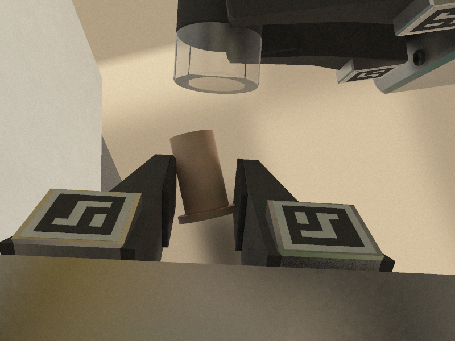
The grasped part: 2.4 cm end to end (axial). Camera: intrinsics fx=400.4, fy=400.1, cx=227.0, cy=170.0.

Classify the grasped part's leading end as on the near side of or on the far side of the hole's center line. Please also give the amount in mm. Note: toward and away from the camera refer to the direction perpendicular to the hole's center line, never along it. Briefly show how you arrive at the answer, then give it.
Tip at (191, 135), hole at (216, 84)
Gap along the axis ≈ 13.4 mm
Pushed straight in, it lands at (194, 89)
Its miss has a component of 6.0 px to the far side
Scale that way ≈ 0.81 px/mm
Offset = 6.0 / 0.81 = 7.4 mm
So: 7.4 mm to the far side
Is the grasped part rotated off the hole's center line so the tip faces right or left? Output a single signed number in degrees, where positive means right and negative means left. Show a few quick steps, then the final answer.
Tip at (191, 135)
20 mm back along its center line: (205, 202)
If it were straight, that would be at (187, 204)
The difference has a component of 18.2 px right
At about 3.48 px/mm, that's 18.2 / 3.48 = 5.2 mm
Its rear end leans asin(5.2 / 20) = 15° that way, so its tip points left
So: -15
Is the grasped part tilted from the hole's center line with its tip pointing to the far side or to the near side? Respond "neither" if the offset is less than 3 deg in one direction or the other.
neither
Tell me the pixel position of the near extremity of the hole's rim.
(217, 77)
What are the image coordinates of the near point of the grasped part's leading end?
(190, 131)
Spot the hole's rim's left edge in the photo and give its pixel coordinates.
(187, 82)
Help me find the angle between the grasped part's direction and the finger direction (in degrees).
62
